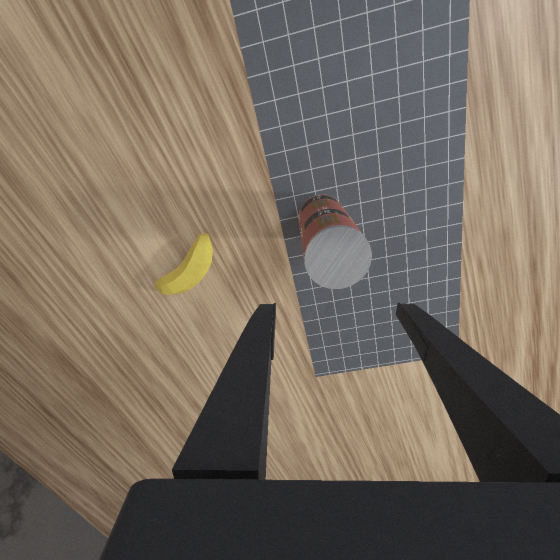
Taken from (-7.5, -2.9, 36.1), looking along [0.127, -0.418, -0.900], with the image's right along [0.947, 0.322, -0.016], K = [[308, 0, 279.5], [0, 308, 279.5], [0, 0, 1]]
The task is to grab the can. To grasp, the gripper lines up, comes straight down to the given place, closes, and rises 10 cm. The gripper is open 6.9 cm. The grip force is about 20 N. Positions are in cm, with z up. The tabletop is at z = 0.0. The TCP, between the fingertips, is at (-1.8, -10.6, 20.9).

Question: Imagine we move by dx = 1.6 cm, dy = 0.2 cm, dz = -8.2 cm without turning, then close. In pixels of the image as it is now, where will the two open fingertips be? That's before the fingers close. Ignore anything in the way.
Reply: (297, 260) and (382, 259)

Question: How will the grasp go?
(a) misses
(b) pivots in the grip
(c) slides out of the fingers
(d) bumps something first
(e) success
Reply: e

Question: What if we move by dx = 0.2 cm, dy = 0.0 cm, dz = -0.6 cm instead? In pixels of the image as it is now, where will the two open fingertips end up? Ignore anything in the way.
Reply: (279, 304) and (396, 304)

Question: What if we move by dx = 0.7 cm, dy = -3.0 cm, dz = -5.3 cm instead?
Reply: (274, 307) and (364, 307)
